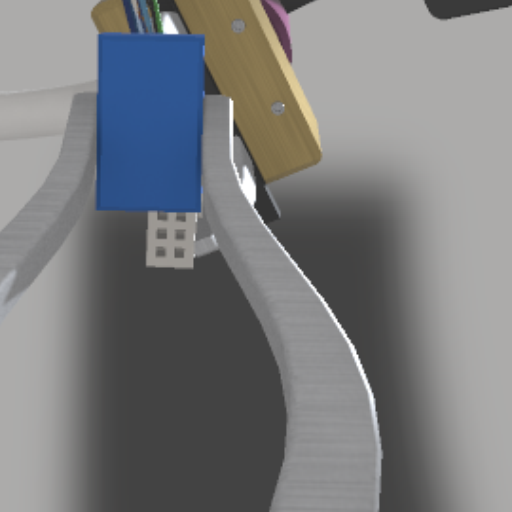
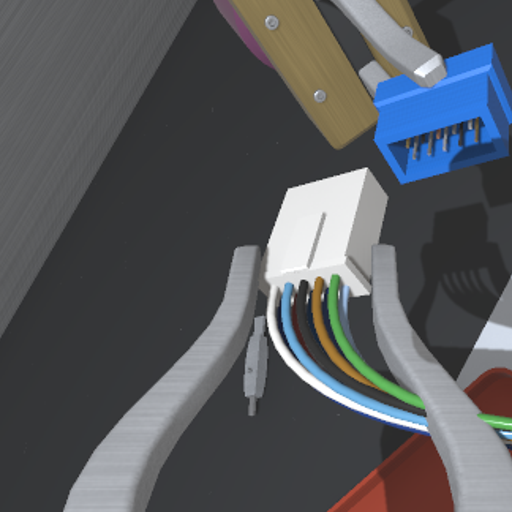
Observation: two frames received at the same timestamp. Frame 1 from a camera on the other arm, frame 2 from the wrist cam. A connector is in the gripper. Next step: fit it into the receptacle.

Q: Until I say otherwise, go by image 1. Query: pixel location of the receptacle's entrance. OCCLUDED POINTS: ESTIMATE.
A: (158, 106)
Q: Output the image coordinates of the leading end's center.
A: (171, 215)
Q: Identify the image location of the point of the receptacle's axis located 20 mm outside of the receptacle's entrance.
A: (163, 94)
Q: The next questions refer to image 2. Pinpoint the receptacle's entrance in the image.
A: (440, 147)
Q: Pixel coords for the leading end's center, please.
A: (337, 192)
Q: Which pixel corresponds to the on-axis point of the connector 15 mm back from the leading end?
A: (324, 237)
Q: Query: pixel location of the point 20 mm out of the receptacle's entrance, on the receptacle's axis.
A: (435, 205)
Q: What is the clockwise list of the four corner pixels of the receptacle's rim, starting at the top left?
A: (386, 144), (480, 116), (496, 151), (405, 176)
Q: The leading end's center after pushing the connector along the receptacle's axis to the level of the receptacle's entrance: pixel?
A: (343, 166)
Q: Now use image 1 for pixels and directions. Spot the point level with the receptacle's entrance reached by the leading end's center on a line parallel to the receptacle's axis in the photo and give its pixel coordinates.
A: (169, 228)
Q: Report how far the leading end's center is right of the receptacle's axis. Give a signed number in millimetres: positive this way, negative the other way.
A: 2.4
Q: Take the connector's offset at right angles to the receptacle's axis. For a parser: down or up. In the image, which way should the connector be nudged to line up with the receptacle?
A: up
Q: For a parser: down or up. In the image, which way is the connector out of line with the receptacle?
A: down
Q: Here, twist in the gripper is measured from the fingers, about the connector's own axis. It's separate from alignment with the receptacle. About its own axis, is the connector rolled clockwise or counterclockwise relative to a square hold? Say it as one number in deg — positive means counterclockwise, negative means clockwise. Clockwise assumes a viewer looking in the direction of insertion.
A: 29
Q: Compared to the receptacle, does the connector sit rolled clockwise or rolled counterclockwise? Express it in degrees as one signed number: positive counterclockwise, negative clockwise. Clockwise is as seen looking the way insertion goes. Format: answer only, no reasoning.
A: 1
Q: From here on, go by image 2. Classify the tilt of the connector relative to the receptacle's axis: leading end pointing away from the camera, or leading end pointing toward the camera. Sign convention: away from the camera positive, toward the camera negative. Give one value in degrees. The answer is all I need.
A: -2
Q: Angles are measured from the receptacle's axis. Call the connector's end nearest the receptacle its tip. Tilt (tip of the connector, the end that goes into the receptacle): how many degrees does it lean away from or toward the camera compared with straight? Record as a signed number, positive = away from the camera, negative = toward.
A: -2°
